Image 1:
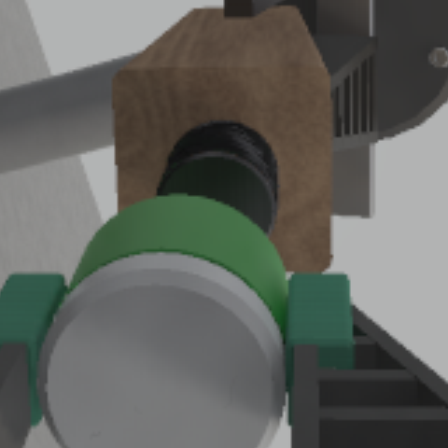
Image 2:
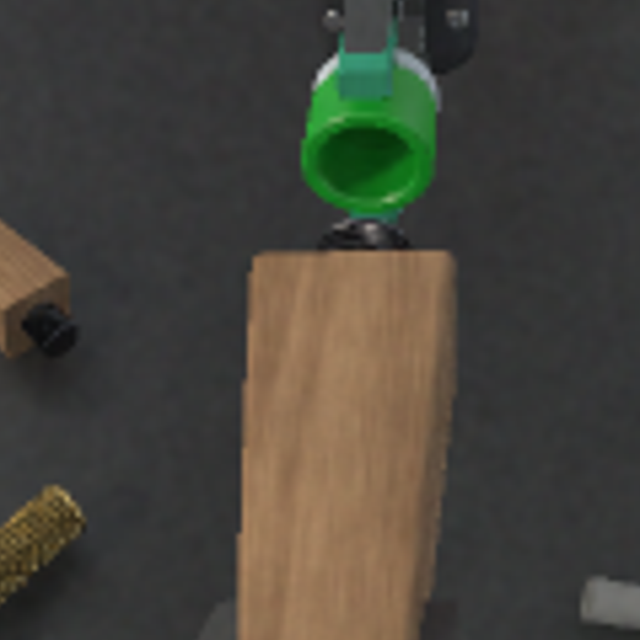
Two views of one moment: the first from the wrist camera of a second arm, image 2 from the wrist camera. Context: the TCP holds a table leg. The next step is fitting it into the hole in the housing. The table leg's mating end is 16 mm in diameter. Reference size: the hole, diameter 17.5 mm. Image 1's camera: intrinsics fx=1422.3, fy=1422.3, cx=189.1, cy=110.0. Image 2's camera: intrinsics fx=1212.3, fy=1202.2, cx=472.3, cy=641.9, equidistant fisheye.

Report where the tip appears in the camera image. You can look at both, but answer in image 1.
(215, 211)

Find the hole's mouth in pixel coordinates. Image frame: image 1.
(181, 296)

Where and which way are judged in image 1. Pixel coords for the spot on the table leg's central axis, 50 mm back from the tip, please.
(235, 109)

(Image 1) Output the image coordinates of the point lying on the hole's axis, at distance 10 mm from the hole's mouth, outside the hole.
(189, 264)

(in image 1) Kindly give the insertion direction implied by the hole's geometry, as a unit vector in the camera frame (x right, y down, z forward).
[-0.08, 0.25, -0.97]

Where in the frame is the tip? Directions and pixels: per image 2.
(364, 250)

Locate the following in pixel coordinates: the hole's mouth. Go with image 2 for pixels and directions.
(367, 166)

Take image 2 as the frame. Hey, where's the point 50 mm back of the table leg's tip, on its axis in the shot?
(344, 494)

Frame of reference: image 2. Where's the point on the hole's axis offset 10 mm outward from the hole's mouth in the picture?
(363, 200)

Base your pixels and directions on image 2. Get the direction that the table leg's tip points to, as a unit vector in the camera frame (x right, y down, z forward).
[0.00, -0.88, 0.48]

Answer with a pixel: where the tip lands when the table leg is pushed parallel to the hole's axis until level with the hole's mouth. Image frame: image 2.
(374, 157)

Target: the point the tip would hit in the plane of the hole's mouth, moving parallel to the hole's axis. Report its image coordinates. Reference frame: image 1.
(200, 284)

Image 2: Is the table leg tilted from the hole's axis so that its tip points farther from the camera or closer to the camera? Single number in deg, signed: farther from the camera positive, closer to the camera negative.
0.1

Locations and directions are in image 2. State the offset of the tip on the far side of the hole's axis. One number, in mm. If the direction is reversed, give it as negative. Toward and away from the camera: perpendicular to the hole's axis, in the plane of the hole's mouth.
-2.3

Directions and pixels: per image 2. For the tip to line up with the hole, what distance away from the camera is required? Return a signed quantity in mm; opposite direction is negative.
2.3
